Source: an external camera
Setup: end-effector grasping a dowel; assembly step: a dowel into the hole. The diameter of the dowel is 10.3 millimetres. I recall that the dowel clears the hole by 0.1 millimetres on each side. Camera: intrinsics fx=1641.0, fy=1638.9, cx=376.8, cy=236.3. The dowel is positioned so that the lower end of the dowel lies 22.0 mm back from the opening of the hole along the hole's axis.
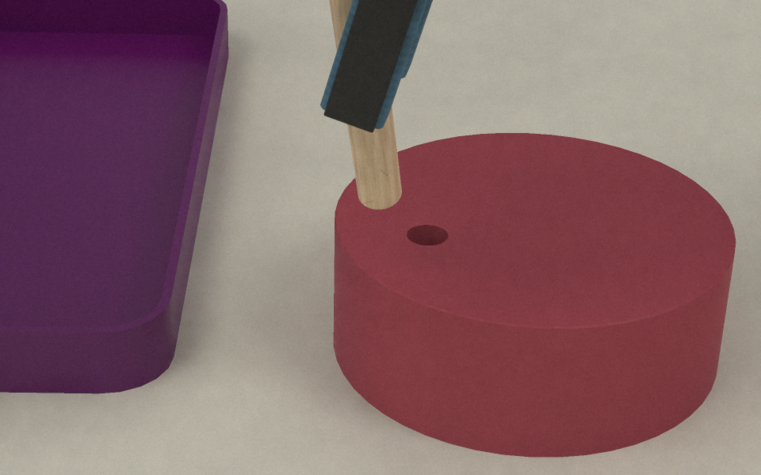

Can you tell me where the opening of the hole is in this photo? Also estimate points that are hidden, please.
(427, 235)

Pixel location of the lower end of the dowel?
(379, 192)

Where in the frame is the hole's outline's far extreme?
(427, 224)

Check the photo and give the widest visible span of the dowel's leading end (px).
44

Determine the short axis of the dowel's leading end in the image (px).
33

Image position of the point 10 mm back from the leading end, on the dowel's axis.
(376, 164)

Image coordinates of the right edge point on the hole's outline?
(448, 235)

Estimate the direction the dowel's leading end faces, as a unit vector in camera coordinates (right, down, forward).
[0.09, 0.63, 0.77]

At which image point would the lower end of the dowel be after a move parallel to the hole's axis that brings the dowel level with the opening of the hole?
(377, 273)

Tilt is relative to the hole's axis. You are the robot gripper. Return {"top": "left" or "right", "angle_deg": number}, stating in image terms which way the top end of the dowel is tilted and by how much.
{"top": "left", "angle_deg": 5.5}

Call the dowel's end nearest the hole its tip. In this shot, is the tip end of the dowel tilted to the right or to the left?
It's tilted to the right.

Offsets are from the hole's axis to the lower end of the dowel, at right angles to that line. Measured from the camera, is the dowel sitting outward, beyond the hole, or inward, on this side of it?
Inward

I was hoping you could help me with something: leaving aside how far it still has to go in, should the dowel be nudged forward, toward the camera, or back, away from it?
back

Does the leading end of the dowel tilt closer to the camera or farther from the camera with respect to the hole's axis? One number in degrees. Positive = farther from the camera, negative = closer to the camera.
+21.1
